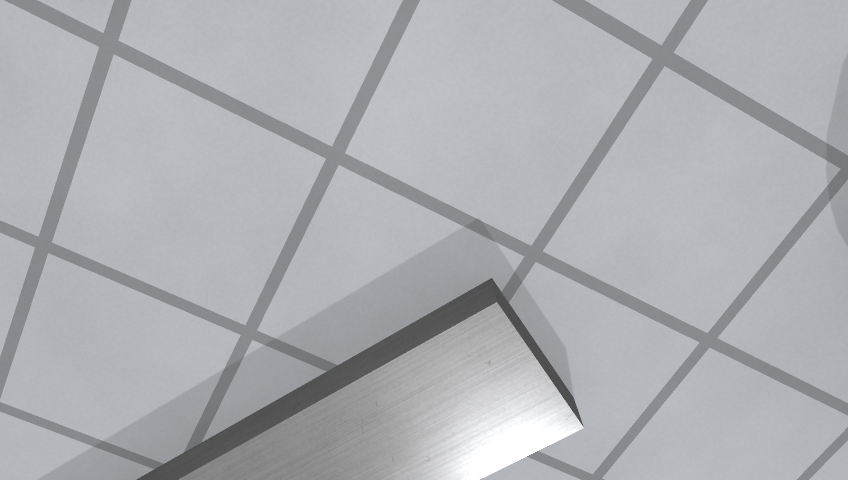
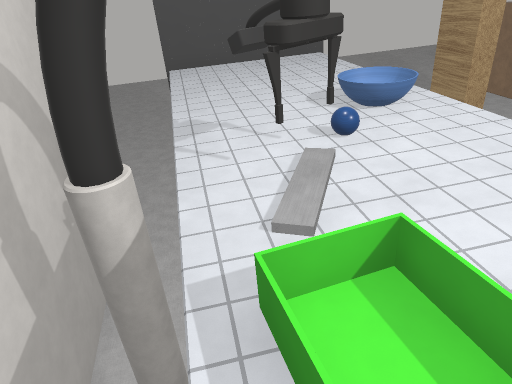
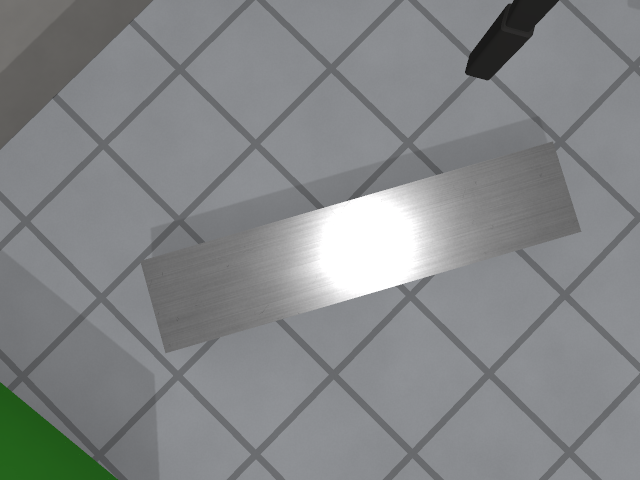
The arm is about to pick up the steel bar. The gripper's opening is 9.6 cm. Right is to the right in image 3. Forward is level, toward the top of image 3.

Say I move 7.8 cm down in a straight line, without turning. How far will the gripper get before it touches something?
About 6.9 cm
